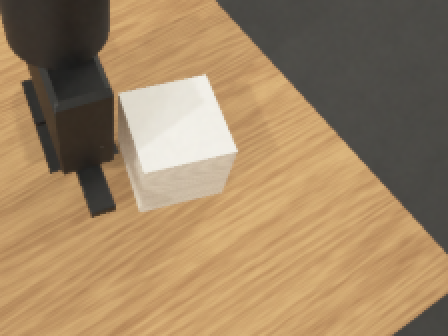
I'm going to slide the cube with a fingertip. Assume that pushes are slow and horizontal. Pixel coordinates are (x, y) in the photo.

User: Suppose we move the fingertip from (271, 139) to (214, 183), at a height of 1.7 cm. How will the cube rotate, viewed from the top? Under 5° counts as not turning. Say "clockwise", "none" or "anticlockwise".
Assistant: clockwise
